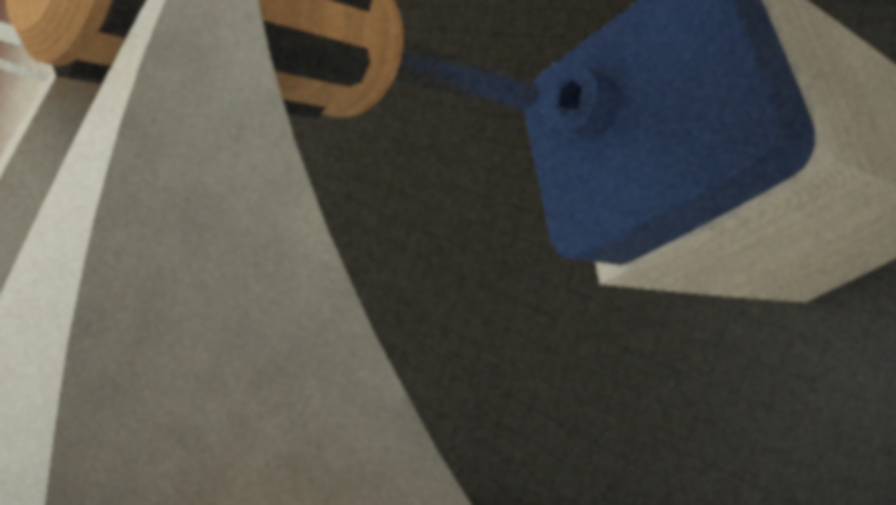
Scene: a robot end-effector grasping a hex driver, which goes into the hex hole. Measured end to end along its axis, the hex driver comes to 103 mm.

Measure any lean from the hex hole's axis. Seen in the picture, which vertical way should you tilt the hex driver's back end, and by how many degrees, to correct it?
Up, 2°
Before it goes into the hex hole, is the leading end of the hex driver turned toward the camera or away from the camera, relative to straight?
away
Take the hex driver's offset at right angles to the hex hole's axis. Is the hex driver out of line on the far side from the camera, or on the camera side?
On the camera side, 1 mm.
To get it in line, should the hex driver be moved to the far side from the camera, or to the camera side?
To the far side from the camera, 1 mm.
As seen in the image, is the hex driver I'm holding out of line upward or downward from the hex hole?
downward
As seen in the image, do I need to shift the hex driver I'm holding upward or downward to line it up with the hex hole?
upward
